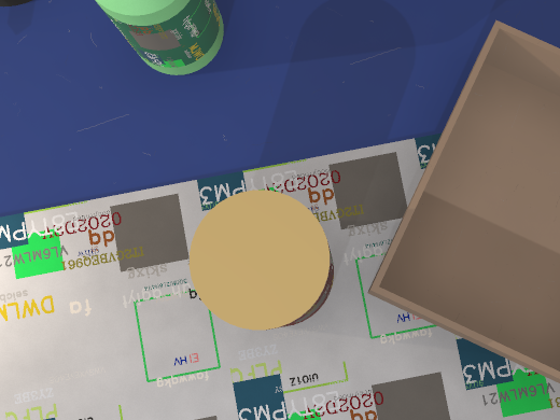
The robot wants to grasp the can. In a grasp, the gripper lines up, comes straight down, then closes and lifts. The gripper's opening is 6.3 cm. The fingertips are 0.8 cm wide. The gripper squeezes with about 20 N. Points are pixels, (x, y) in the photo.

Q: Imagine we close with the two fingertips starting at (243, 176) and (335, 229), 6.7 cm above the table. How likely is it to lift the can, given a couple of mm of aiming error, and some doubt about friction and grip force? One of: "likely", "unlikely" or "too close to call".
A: unlikely
